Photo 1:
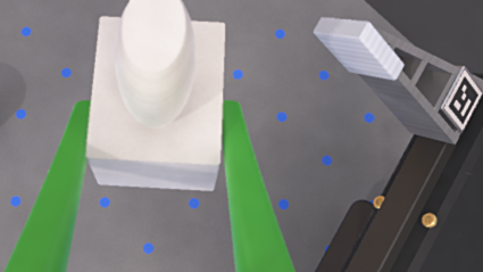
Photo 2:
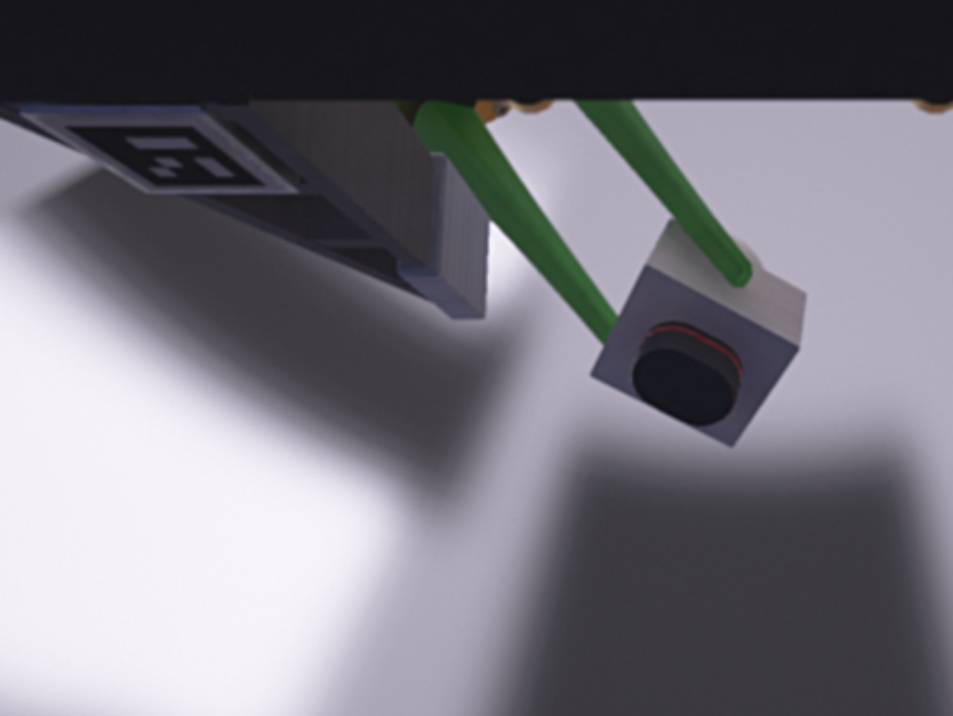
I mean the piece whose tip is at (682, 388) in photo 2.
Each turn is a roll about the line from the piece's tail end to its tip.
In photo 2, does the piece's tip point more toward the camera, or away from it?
toward
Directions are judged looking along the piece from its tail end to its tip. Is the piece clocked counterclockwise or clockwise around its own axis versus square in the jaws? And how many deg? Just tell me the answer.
clockwise, 3°
